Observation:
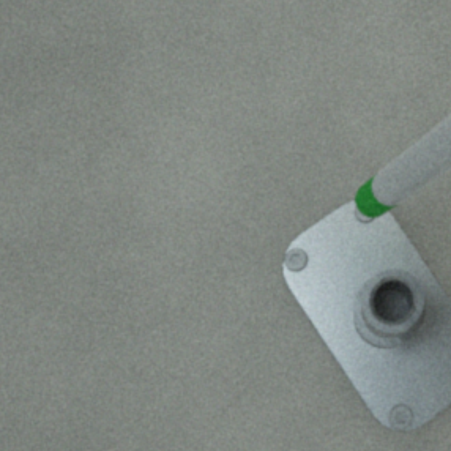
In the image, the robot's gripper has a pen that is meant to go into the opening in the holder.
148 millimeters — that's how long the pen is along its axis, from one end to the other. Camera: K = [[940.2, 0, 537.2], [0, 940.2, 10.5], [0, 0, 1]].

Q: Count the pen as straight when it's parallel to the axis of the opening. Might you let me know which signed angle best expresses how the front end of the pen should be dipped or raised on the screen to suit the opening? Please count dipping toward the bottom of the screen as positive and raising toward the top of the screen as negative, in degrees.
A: -2°
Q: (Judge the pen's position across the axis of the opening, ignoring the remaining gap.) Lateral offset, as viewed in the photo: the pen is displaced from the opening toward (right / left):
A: Left
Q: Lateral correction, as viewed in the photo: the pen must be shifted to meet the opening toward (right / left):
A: Right
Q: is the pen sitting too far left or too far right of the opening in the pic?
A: too far left
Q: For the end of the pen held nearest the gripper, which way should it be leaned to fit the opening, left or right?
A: left
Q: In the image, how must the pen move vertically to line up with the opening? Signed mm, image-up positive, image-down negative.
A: -21.3 mm
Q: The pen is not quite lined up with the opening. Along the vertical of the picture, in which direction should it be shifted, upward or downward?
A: Downward
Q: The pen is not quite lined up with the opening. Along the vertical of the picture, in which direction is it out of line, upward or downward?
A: Upward
